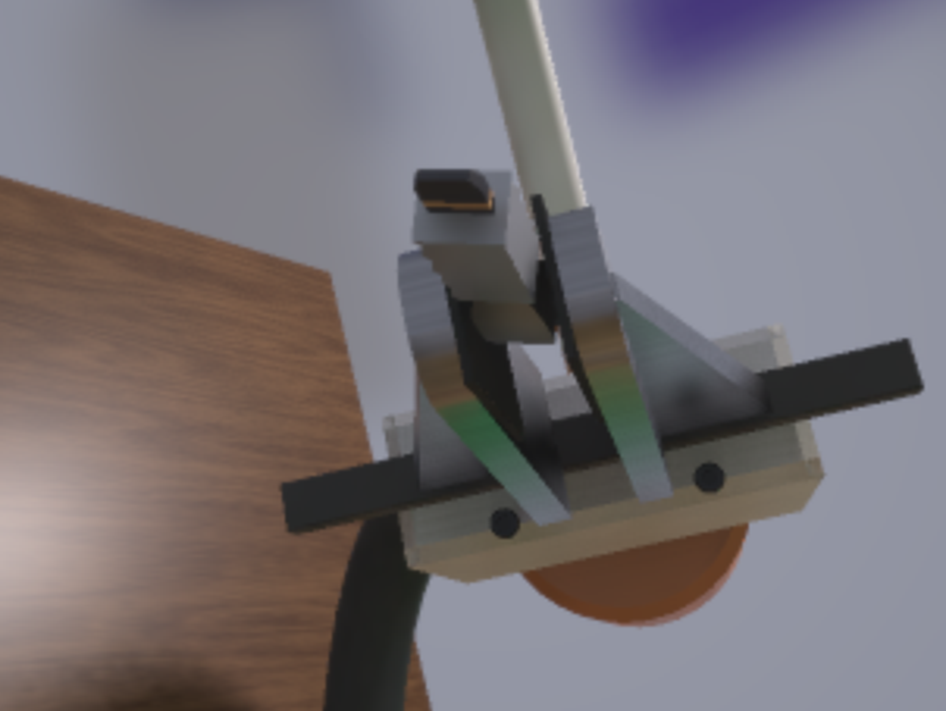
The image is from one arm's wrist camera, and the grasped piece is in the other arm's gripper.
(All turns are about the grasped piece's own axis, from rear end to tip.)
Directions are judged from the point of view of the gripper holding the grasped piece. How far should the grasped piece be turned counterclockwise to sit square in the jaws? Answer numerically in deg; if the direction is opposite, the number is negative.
-17
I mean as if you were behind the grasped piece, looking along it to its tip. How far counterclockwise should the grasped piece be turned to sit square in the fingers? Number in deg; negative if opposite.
-17
